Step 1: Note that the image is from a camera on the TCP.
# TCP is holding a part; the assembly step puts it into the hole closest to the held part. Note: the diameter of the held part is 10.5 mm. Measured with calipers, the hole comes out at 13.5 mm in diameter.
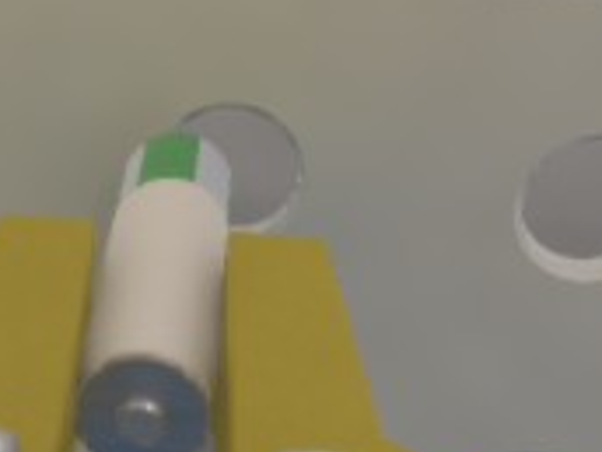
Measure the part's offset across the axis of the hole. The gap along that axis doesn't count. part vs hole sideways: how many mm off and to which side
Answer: 5 mm, left

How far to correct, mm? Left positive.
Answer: -5 mm

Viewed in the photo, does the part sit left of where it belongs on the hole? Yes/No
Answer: Yes

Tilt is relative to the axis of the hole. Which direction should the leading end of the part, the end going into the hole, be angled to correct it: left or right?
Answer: right
